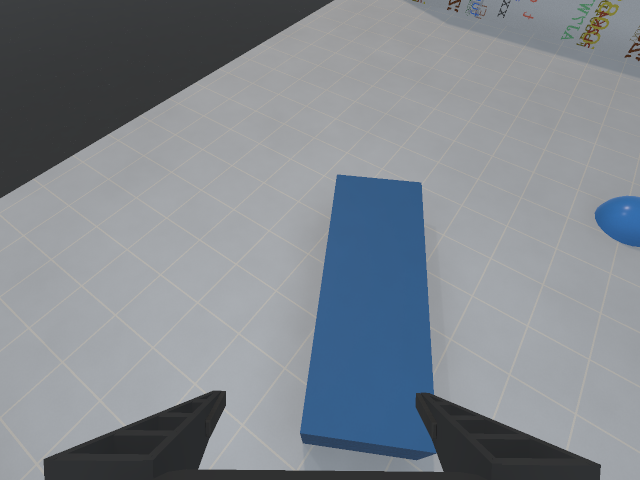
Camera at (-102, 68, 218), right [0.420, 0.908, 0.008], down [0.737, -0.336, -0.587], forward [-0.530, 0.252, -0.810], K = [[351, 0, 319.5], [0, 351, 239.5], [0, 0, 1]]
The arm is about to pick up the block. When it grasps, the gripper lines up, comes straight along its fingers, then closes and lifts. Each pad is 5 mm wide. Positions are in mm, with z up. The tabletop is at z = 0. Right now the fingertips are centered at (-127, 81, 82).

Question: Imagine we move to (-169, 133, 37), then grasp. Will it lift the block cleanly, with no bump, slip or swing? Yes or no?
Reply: Yes

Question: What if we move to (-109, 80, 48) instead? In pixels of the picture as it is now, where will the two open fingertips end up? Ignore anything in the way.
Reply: (254, 457) and (420, 459)
